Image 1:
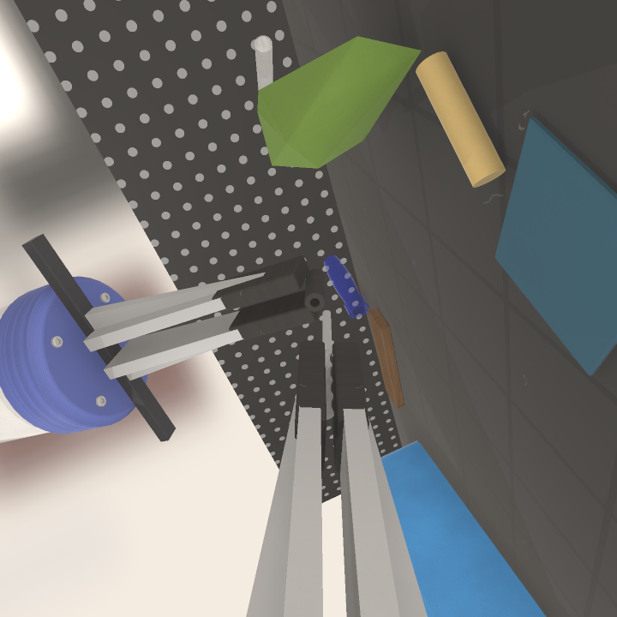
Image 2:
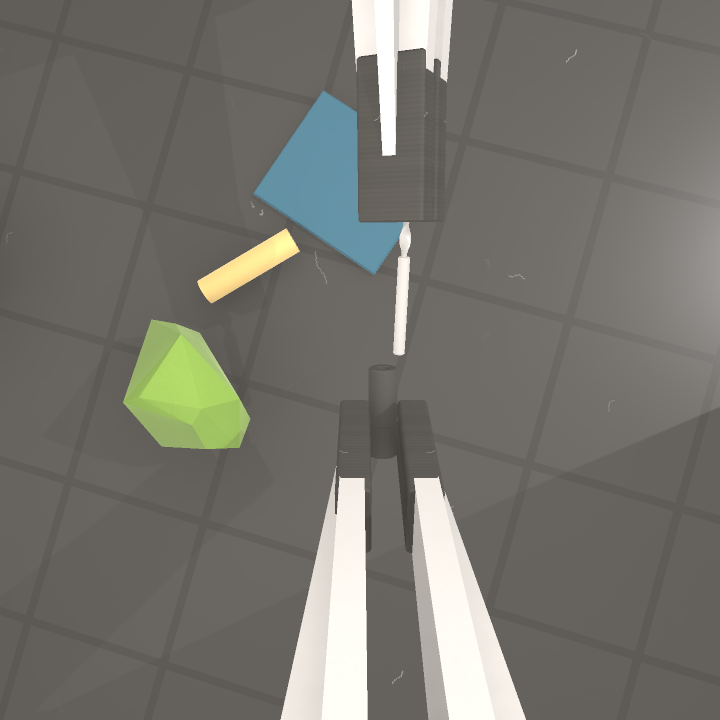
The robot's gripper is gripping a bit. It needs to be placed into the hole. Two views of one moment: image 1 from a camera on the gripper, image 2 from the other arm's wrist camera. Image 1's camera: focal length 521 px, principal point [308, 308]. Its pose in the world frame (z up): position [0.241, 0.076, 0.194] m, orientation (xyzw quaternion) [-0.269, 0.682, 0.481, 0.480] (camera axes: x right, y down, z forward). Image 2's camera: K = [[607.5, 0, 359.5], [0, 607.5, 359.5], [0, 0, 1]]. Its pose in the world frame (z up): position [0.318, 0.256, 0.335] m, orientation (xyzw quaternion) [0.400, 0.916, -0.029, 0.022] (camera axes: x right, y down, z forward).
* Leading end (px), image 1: [326, 313]
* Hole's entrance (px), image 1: [314, 302]
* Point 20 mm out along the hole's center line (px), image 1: [314, 329]
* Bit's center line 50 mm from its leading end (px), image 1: [328, 400]
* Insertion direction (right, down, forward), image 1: [0.02, -0.45, 0.89]
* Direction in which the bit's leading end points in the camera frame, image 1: [0.02, -0.48, 0.87]
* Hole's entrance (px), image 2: [383, 367]
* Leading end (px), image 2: [398, 354]
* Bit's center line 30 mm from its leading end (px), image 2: [405, 238]
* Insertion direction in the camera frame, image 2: [0.00, 0.97, 0.23]
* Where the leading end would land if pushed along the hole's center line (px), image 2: [398, 364]
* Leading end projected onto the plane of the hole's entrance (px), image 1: [326, 309]
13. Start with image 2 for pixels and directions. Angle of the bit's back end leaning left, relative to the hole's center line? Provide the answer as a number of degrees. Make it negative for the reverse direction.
-2.3
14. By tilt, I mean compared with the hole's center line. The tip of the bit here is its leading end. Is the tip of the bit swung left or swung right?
It's swung left.
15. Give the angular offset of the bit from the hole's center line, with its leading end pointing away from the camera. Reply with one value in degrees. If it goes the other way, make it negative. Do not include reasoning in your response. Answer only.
1.0
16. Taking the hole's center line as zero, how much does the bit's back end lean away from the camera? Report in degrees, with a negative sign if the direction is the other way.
-1.0
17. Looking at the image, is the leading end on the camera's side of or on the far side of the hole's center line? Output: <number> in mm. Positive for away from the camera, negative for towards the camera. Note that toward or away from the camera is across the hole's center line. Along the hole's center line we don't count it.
3
